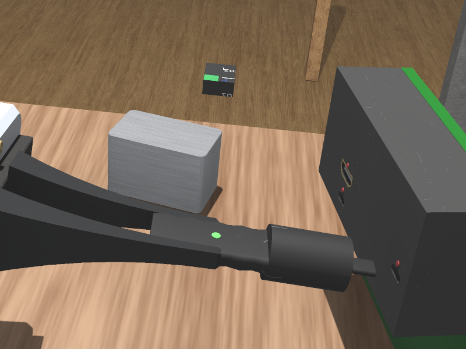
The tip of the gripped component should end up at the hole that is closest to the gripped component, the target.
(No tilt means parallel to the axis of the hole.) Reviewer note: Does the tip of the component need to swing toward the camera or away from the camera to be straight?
The tip needs to swing 2° away from the camera.
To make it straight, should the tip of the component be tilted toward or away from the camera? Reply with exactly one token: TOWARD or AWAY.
AWAY
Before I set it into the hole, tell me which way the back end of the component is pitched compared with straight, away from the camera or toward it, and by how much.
Away from the camera by 2°
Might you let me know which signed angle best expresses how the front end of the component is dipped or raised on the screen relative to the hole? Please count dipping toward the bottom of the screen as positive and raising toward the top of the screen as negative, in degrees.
+10°
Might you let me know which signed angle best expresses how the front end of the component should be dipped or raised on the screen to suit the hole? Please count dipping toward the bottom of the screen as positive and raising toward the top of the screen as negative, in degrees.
-10°
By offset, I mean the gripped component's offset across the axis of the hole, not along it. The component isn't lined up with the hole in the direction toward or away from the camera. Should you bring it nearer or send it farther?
Farther
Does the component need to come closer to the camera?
No.
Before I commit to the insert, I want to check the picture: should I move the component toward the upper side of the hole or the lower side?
Move it toward the lower side in the picture.
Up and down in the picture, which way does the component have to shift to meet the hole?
Down
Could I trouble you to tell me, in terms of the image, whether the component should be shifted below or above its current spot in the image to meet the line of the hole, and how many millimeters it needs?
Below, 1.7 mm
